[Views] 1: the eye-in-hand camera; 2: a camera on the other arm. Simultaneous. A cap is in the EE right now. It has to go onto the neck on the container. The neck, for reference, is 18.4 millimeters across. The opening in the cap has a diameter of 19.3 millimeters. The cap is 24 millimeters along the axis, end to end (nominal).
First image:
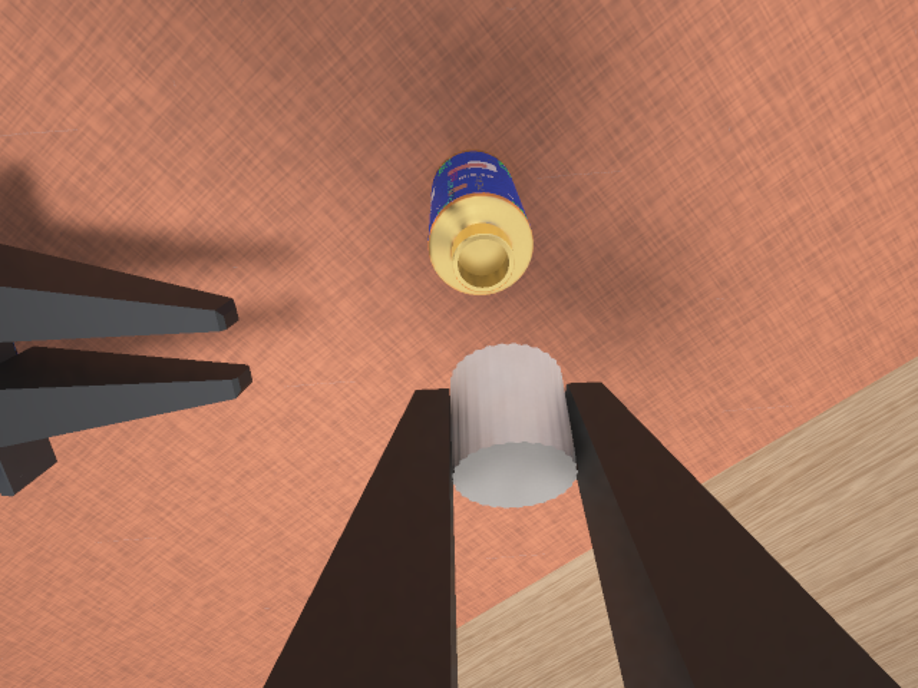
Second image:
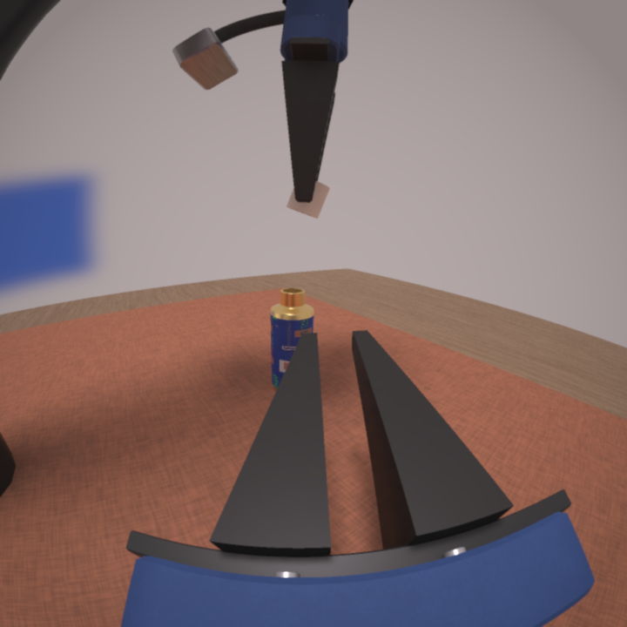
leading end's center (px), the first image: (505, 381)
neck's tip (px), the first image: (483, 264)
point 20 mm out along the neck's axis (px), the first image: (487, 291)
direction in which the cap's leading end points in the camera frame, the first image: [-0.02, -0.73, 0.68]
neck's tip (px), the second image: (292, 290)
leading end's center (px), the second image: (302, 212)
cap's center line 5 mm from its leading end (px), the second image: (304, 206)
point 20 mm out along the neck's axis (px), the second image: (293, 263)
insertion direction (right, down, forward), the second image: [-0.04, 0.95, 0.30]
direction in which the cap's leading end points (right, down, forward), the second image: [-0.36, 0.88, 0.30]
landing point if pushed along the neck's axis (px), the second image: (299, 290)
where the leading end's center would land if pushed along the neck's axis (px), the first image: (489, 279)
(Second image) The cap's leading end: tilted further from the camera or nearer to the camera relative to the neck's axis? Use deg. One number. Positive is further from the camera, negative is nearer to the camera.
2
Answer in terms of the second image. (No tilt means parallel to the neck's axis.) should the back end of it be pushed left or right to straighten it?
left
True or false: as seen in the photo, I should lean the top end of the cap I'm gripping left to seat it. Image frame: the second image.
True
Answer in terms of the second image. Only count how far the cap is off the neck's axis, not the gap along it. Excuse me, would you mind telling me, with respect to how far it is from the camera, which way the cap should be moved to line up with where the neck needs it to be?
Nearer the camera
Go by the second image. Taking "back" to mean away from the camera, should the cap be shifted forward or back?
forward
